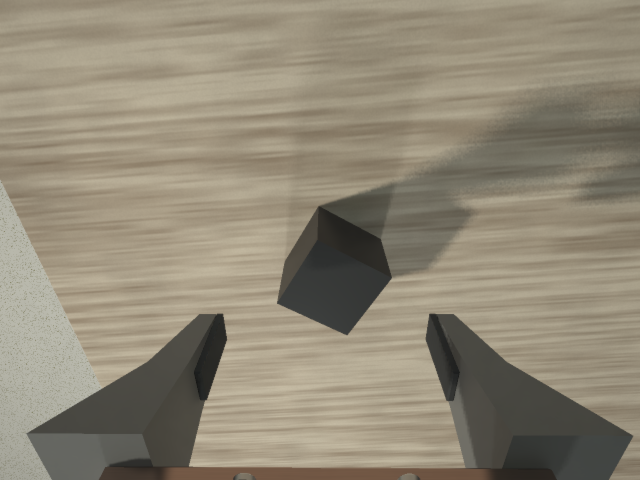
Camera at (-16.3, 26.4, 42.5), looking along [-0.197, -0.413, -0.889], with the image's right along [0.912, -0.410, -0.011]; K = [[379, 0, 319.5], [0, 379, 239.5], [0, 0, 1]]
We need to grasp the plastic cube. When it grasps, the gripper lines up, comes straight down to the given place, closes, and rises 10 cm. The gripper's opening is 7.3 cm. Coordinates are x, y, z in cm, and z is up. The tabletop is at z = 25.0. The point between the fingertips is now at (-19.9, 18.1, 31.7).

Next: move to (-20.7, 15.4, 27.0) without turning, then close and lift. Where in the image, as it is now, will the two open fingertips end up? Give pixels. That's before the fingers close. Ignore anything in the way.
(260, 307) and (405, 307)

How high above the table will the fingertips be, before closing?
2.0 cm

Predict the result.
It slips out as the fingers close.

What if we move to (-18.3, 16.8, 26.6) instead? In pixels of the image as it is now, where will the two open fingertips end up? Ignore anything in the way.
(292, 265) and (443, 265)

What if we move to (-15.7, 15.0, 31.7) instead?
(364, 349) and (561, 349)

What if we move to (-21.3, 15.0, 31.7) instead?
(235, 391) and (416, 392)

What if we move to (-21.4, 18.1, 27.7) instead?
(219, 279) and (376, 279)

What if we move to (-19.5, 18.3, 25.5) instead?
(259, 238) and (405, 238)

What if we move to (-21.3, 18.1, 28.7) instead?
(214, 292) and (380, 291)

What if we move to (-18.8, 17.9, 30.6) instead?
(260, 300) and (450, 300)

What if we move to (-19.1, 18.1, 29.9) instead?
(253, 290) and (435, 290)
